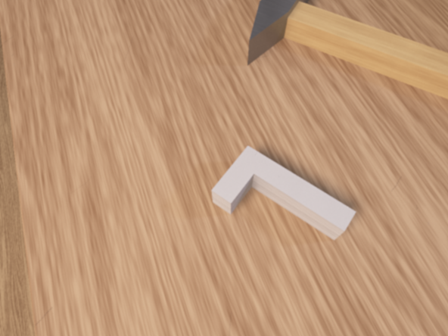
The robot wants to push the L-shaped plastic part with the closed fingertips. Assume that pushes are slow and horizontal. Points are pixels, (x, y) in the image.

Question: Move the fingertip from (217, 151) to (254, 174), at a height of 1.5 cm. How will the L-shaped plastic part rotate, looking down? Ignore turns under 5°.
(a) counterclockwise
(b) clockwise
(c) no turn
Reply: c

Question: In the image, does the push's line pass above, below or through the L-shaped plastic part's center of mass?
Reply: Through it

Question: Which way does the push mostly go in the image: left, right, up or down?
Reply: right
